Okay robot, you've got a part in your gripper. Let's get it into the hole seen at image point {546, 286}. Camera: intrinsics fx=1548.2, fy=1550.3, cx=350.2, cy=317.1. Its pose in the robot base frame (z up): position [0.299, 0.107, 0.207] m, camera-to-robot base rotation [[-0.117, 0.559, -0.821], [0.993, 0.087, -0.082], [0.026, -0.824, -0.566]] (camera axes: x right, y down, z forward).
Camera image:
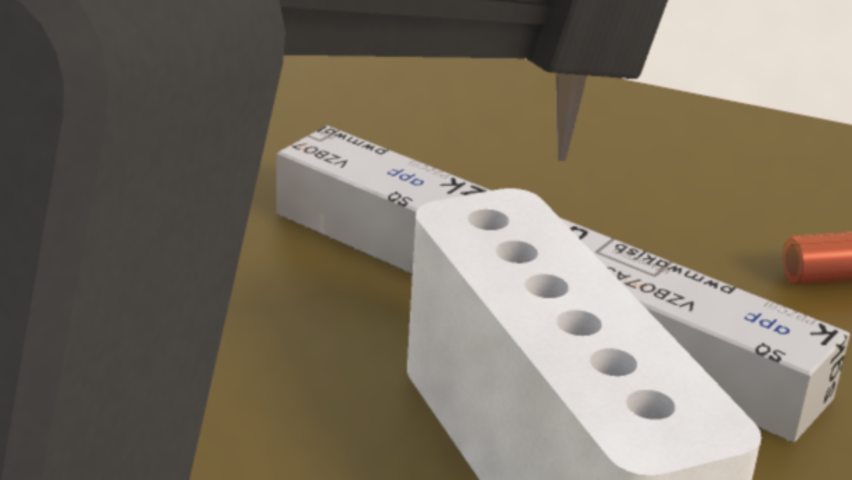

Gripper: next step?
Move the part 7.9 mm nearer to the camera. Then guide it straight in.

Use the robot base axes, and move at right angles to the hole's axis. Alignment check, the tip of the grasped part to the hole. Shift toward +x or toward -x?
+x

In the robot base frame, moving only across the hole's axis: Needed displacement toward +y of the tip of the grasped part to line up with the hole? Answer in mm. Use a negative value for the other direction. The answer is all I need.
-0.4

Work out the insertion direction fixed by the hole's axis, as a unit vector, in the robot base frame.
[0.00, 0.00, -1.00]

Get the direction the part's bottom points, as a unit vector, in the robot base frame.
[0.00, 0.00, -1.00]
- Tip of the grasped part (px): [561, 159]
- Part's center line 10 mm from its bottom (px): [567, 112]
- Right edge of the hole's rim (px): [569, 288]
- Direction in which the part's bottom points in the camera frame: [-0.03, 0.82, 0.57]
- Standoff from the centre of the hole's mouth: 24.0 mm
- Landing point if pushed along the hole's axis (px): [549, 264]
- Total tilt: 0°
